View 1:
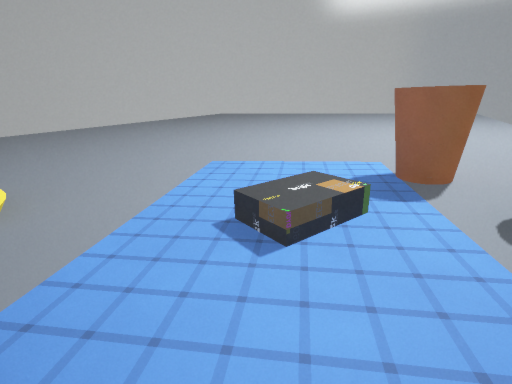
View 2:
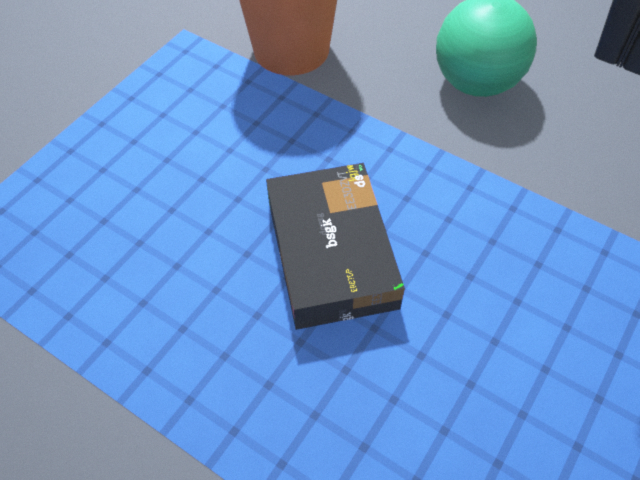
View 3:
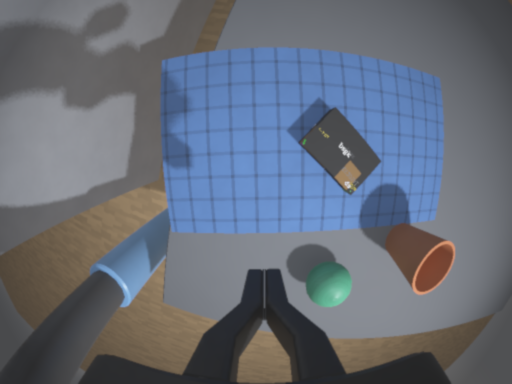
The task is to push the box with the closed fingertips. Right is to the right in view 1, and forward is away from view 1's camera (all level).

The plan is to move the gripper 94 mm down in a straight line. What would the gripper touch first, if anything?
Nothing
